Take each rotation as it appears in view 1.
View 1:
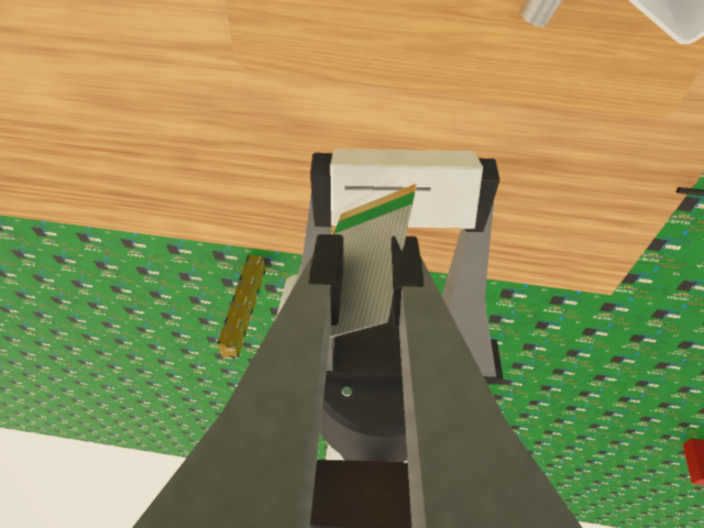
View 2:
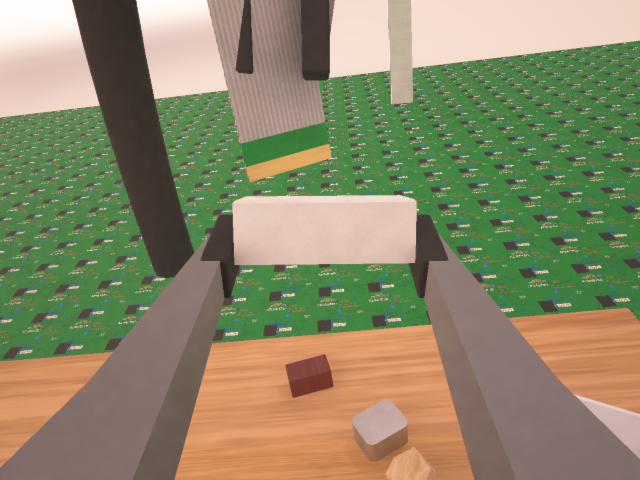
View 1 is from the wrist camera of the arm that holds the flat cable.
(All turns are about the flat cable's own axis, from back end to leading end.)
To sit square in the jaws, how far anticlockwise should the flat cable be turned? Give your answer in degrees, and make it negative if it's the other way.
-32.3
